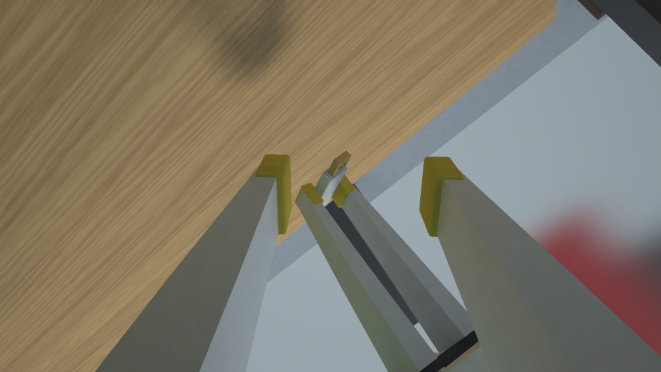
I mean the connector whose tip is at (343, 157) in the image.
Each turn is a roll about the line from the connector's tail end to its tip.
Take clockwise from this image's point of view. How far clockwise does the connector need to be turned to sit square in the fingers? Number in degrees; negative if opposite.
15
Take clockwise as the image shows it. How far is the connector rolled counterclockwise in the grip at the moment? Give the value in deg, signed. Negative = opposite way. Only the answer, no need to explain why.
15
